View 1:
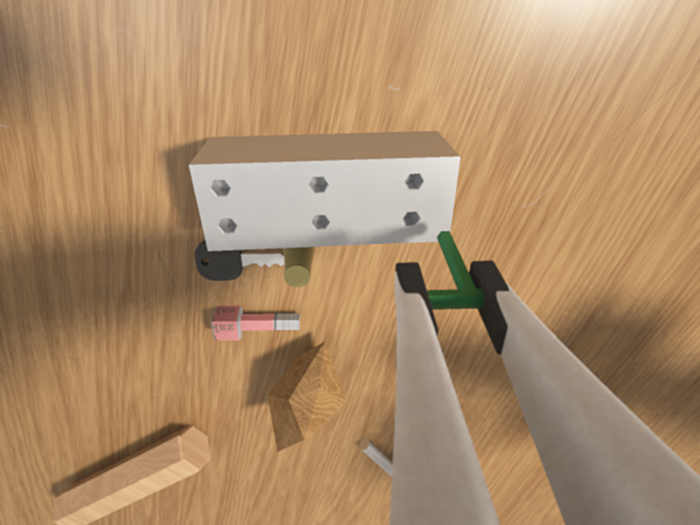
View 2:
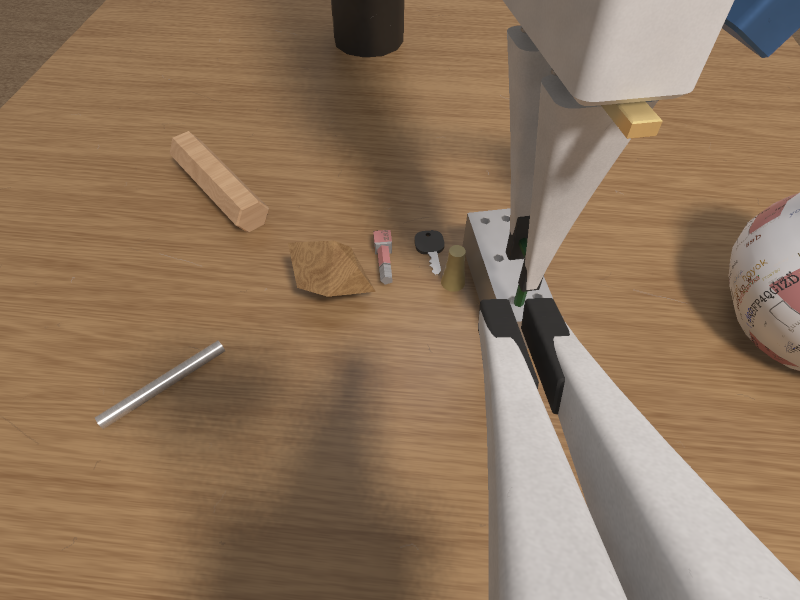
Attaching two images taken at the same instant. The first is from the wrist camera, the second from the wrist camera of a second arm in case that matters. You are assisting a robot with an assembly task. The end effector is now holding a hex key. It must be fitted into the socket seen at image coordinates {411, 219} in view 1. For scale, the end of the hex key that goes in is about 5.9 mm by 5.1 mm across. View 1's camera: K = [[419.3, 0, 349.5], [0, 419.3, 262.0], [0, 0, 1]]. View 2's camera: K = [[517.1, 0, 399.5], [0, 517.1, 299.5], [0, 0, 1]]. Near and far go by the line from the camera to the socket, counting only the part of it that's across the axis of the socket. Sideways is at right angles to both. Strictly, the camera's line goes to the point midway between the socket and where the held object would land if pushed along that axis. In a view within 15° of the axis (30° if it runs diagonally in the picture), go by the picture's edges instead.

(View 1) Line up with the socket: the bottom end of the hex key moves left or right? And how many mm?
Left, 8.1 mm
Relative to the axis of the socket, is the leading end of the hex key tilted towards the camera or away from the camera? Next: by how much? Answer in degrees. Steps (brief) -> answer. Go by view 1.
If it were straight, the hex key would be seen about 33° from end-on
It's seen about 32° from end-on
Its back end leans 33 - 32 = 1° towards the camera, so its leading end points away from the camera
Answer: Away, 1°
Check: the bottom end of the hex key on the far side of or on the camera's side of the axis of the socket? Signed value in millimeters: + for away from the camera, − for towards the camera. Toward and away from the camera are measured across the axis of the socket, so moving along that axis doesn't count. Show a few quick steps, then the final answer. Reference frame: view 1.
View 1: leading end at (444, 236), socket at (411, 219)
View 2: leading end at (518, 303), socket at (514, 300)
Let g be the gap along the axis, d the offset away from view 1's camera, and s the offset to the right in view 1
s ≈ 8.1 mm
In view 1 it looks 10.5 mm out along the axis: 0.49 g + 0.87 d - 0.04 s = 10.5
In view 2 it looks -1.4 mm out along the axis: 0.63 g - 0.65 d - 0.43 s = -1.4
Solving: g = 10.2 mm, d = 6.7 mm
Answer: 6.7
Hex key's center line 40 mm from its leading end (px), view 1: (473, 304)
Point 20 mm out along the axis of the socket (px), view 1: (422, 245)
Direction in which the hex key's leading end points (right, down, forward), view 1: [-0.02, -0.54, 0.84]
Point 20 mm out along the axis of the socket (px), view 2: (520, 279)
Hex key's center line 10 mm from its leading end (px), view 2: (521, 292)
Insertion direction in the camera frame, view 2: [-0.01, 0.60, 0.80]
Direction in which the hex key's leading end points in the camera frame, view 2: [0.00, 0.64, 0.77]
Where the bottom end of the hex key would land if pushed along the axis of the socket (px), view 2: (515, 314)
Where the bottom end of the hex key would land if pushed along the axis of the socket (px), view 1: (437, 223)
